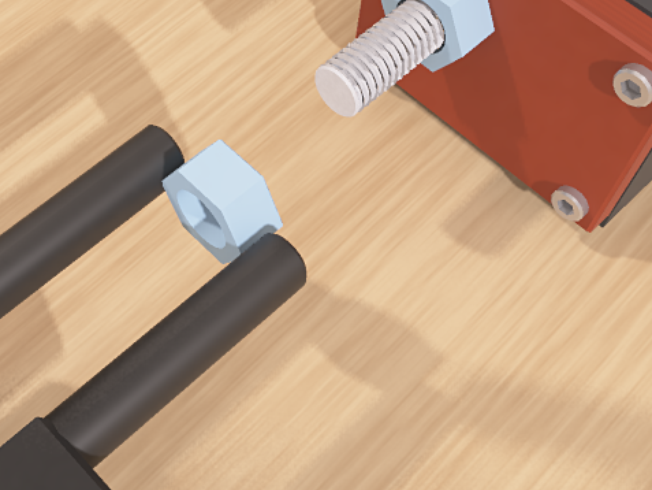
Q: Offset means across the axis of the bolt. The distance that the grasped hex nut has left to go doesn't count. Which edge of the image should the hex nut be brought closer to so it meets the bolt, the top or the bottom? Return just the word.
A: top
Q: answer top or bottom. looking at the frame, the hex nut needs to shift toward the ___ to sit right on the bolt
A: top
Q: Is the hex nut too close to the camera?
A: Yes.
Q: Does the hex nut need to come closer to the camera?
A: No.
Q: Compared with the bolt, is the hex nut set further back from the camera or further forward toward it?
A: Further forward
